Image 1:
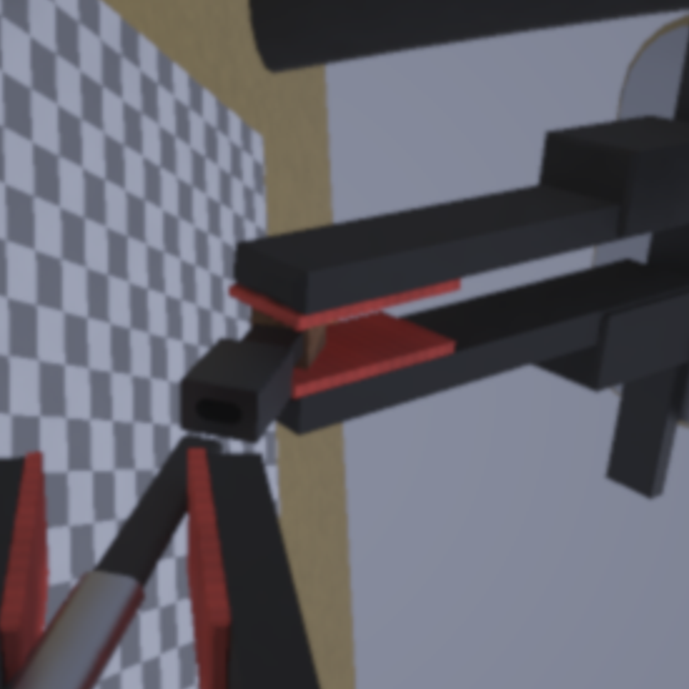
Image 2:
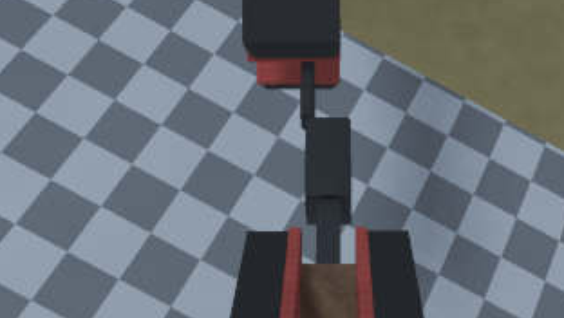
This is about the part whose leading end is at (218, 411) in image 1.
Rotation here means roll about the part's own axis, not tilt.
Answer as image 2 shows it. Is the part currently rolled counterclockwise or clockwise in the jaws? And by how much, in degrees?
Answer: 0°

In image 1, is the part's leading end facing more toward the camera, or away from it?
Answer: toward
